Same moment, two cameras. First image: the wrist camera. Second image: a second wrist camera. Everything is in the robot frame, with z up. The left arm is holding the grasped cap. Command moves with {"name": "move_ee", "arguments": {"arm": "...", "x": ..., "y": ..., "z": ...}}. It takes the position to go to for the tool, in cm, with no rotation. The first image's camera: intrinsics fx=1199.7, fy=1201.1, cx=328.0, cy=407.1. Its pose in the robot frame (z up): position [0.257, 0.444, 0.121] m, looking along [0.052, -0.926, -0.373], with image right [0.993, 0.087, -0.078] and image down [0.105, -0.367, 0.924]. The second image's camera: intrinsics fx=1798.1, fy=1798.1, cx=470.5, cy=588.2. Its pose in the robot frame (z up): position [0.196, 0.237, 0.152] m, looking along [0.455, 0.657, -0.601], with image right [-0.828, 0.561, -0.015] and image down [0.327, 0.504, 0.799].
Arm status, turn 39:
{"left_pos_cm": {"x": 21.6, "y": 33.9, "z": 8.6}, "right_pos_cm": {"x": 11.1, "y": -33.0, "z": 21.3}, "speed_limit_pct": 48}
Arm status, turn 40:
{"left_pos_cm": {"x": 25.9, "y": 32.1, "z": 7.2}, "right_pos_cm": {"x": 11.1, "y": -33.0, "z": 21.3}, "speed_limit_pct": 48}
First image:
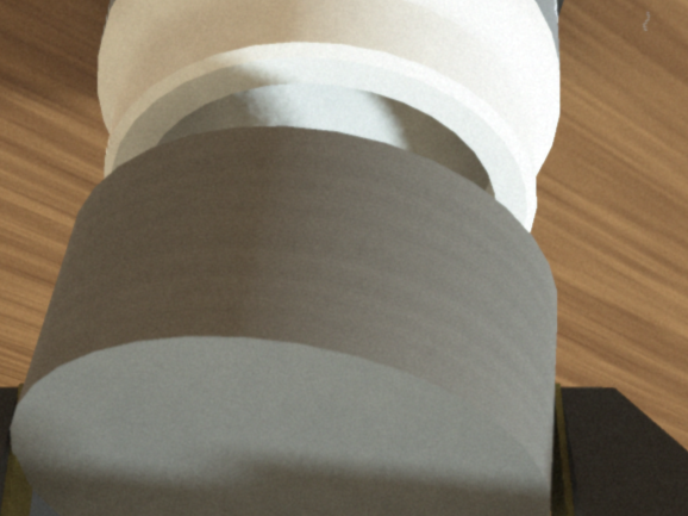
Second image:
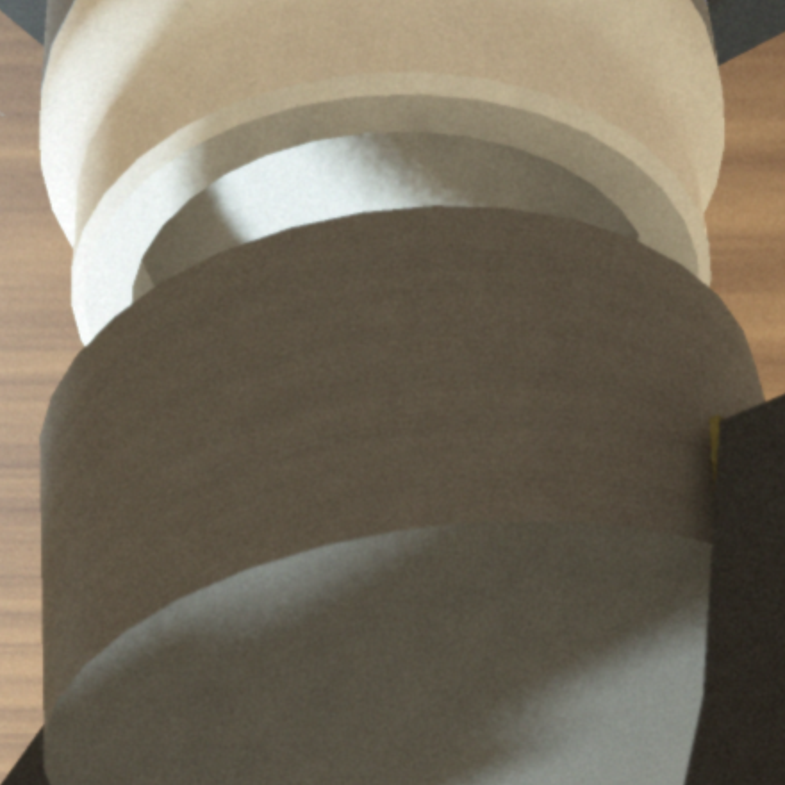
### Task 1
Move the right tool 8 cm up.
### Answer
{"name": "move_ee", "arguments": {"arm": "right", "x": 11.1, "y": -33.0, "z": 29.3}}

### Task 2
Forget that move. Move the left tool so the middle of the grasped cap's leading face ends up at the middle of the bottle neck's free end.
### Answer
{"name": "move_ee", "arguments": {"arm": "left", "x": 25.9, "y": 31.9, "z": 5.9}}

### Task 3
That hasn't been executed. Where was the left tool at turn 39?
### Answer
{"x": 21.6, "y": 33.9, "z": 8.6}

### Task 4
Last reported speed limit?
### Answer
48%

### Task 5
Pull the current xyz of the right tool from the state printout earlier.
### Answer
{"x": 11.1, "y": -33.0, "z": 21.3}
